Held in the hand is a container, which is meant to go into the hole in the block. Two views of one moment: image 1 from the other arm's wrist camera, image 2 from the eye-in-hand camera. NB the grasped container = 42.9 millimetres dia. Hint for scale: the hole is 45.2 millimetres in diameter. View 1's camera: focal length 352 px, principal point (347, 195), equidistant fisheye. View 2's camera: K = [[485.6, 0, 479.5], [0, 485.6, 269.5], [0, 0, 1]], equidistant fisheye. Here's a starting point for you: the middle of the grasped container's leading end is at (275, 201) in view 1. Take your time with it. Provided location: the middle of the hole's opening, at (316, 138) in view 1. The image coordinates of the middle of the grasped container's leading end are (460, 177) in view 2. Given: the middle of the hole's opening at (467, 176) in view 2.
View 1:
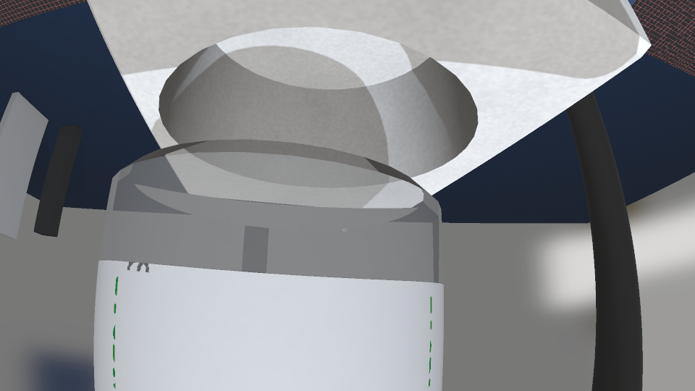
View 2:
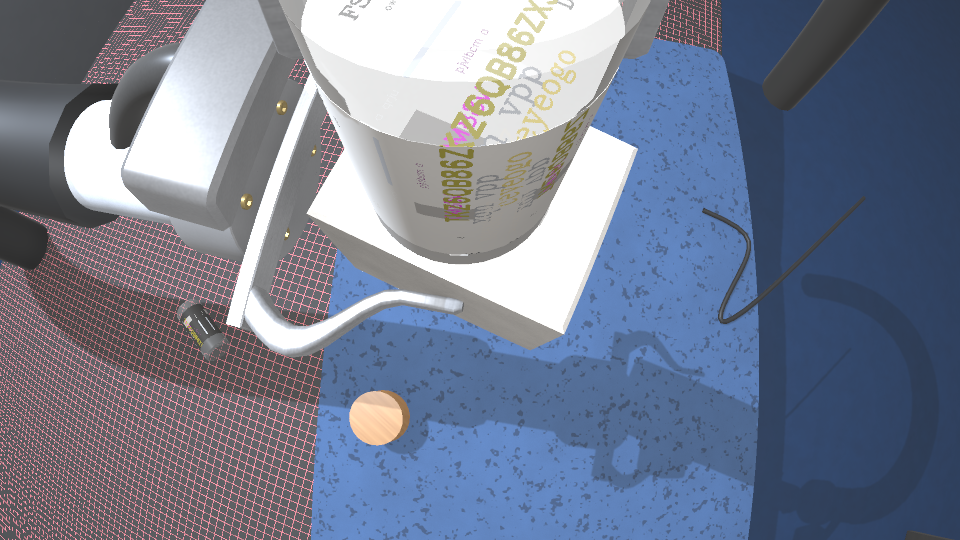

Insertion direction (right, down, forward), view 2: [-0.03, 0.23, 0.97]
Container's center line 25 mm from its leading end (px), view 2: (461, 124)
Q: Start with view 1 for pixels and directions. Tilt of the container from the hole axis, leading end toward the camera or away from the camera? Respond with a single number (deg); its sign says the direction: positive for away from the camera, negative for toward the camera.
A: -1
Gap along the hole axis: 10 mm
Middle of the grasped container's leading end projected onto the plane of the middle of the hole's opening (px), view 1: (281, 136)
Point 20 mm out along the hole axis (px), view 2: (468, 139)
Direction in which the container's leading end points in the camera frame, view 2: [-0.04, 0.22, 0.97]
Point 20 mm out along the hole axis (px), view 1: (309, 281)
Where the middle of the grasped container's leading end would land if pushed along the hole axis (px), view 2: (460, 193)
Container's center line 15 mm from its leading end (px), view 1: (269, 315)
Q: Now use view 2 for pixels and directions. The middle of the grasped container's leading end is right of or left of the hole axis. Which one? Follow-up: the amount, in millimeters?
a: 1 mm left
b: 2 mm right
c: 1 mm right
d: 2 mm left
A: d
